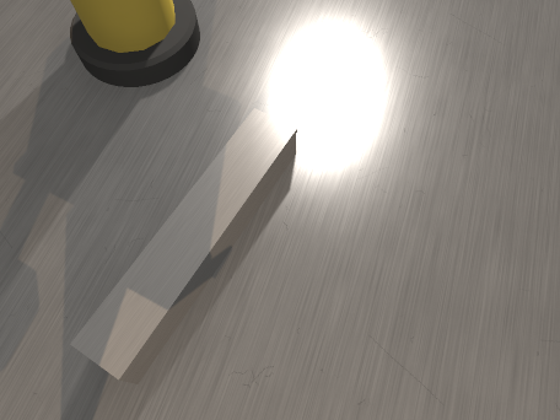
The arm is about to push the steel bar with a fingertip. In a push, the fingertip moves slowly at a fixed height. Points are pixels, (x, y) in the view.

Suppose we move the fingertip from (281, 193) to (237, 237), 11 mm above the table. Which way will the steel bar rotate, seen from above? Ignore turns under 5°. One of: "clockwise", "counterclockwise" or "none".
none
